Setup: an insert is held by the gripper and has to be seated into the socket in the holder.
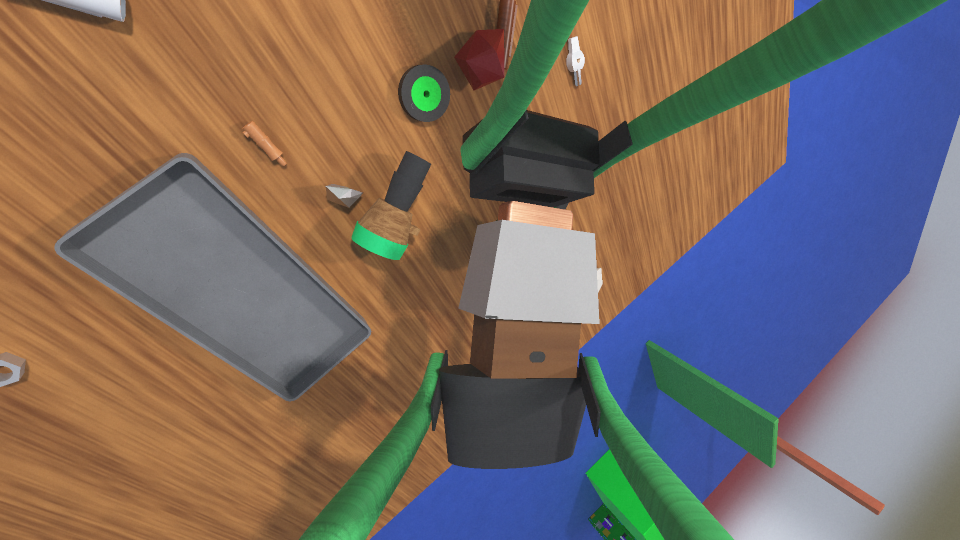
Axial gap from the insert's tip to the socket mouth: 4 mm
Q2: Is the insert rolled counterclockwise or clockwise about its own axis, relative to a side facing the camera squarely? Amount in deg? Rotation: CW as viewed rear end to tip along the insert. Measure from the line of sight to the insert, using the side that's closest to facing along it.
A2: Clockwise, 28 degrees
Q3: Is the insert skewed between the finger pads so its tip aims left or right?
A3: Right
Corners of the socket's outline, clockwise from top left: (493,195), (509,188), (570,197), (551,203)
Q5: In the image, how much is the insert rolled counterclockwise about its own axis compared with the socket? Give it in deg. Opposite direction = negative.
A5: +9
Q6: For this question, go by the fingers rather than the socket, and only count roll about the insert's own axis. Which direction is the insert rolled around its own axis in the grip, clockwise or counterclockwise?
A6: Clockwise
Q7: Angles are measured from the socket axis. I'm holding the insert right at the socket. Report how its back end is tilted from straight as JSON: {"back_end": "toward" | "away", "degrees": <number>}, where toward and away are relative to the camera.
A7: {"back_end": "away", "degrees": 2}
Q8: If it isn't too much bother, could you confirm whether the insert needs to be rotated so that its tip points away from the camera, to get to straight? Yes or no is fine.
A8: Yes
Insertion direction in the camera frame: [-0.03, -1.00, 0.07]
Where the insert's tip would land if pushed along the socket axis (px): (536,195)
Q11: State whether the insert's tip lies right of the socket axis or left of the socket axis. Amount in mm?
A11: Right, 1 mm
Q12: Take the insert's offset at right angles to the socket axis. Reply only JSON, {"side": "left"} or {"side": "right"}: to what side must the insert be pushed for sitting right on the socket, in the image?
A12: {"side": "left"}
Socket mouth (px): (532,196)
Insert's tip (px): (536,207)
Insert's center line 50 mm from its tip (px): (522,357)
